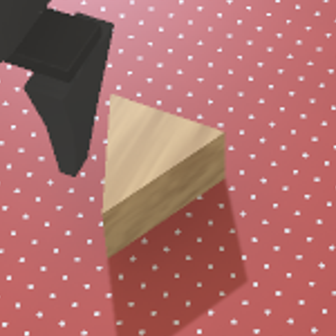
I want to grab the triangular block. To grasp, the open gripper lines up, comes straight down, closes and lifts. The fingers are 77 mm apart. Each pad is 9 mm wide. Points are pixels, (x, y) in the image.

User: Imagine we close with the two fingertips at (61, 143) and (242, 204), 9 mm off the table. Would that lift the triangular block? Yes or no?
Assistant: Yes
